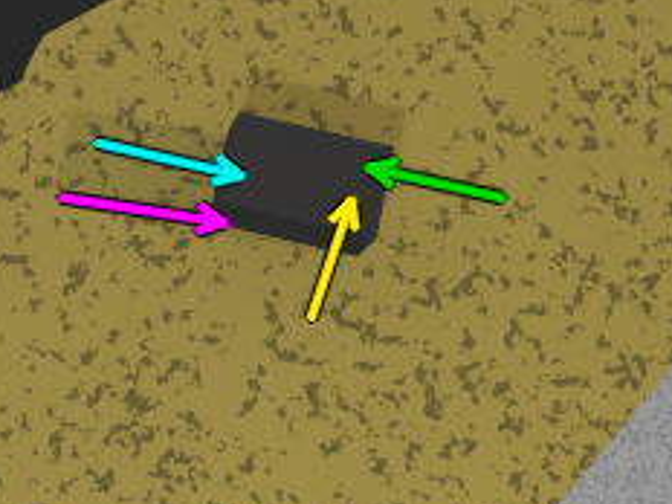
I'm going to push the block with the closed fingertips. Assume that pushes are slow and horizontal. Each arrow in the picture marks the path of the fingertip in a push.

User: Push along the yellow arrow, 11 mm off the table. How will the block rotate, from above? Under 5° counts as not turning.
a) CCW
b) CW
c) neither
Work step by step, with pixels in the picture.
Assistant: The push goes from (311, 317) to (351, 200).
In the picture, it goes mostly up.
The center of mass is at (299, 184).
The push's line passes right of the center of mass.
Pushing up, right of the center of mass, turns it counterclockwise.
Answer: a
